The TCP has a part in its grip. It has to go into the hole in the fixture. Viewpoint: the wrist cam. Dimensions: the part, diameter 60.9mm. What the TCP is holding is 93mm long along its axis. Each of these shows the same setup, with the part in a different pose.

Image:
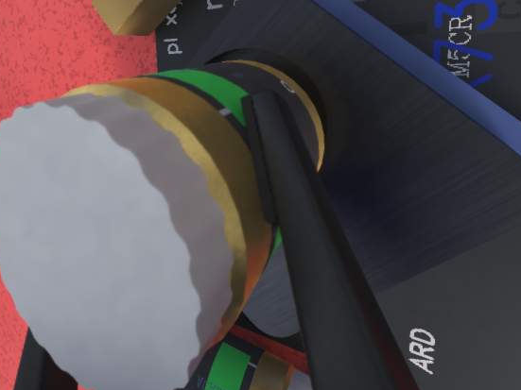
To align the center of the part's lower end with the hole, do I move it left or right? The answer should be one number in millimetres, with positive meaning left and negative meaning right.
1.7
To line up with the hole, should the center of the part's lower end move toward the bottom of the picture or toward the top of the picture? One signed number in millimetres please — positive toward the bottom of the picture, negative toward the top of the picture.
-3.6
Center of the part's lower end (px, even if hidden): (240, 134)

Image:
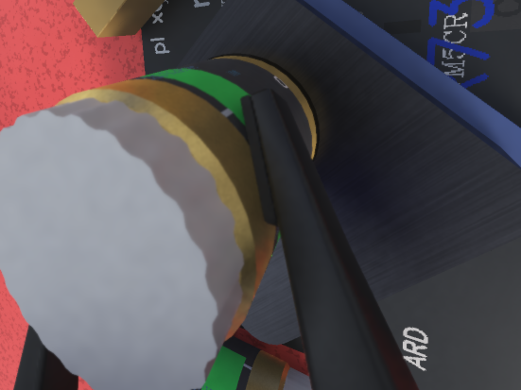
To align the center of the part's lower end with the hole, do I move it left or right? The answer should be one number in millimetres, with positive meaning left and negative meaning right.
0.0
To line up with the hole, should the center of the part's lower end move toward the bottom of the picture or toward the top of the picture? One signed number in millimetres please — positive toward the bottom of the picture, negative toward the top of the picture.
0.0
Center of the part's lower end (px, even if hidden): (234, 129)

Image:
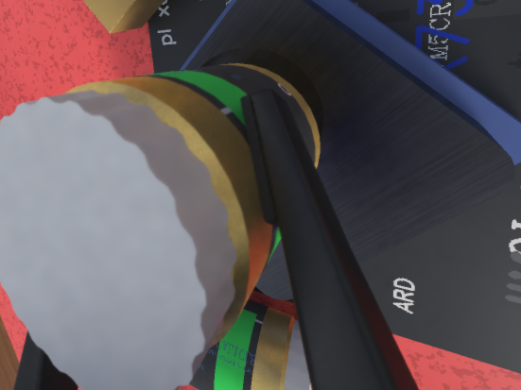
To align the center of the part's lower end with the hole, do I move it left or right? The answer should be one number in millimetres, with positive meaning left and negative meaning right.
1.9
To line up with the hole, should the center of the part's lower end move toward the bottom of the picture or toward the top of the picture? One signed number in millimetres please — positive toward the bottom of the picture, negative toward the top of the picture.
-2.4
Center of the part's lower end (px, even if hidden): (237, 137)

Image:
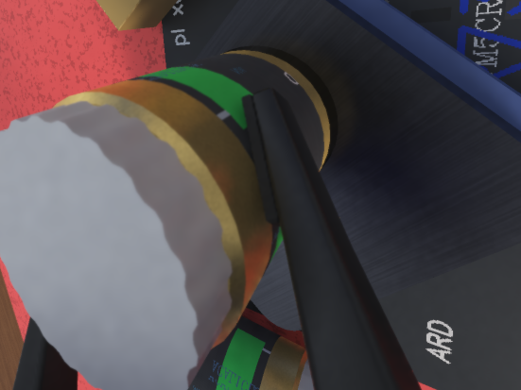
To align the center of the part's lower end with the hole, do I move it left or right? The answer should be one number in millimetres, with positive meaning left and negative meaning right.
-0.2
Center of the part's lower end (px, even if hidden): (245, 125)

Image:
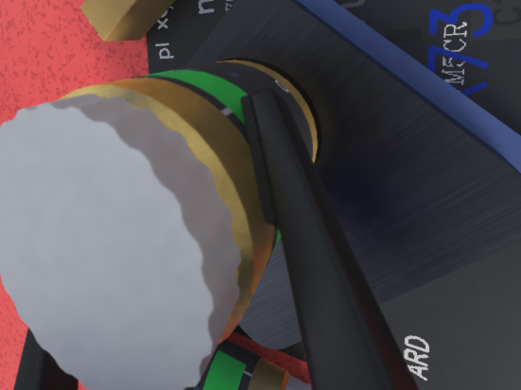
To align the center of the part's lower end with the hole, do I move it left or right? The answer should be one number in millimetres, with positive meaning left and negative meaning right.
0.1
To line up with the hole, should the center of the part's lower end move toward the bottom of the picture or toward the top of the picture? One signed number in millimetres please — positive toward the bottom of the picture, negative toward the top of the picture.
0.1
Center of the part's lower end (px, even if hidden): (234, 133)

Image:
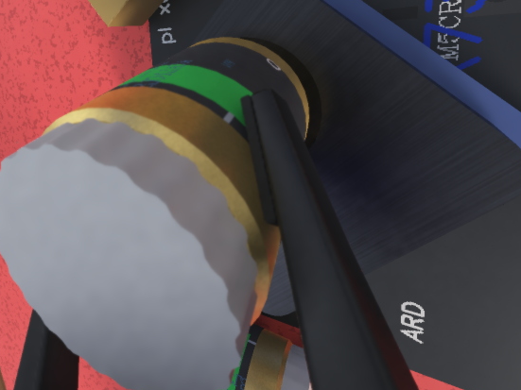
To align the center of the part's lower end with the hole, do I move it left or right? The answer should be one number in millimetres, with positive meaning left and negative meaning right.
-2.5
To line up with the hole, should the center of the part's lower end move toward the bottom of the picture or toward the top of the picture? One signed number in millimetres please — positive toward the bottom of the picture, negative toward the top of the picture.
1.9
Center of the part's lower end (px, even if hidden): (227, 109)

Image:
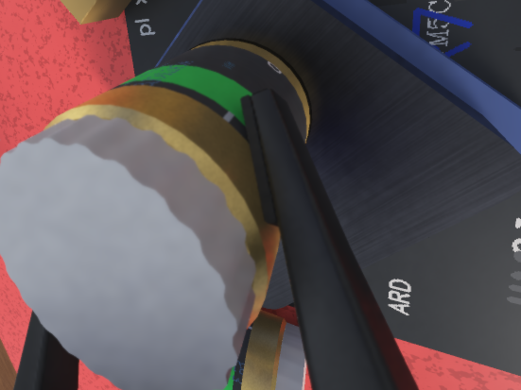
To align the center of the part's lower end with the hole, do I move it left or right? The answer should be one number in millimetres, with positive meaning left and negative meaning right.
0.0
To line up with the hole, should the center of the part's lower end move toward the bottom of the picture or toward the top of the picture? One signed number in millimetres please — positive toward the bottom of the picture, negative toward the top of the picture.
0.2
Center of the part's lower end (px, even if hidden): (228, 112)

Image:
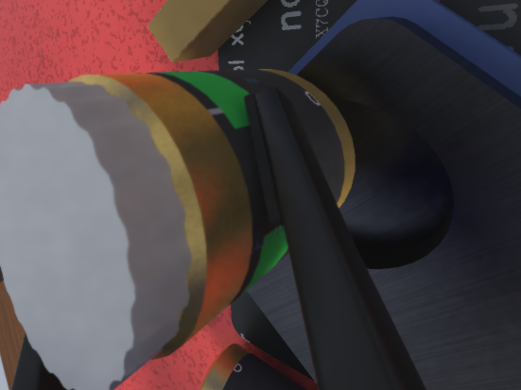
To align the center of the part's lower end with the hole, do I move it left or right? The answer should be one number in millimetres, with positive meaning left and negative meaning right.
-23.3
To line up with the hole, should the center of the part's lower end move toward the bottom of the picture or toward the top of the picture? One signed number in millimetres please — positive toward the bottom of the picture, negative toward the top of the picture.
9.2
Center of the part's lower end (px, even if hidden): (265, 148)
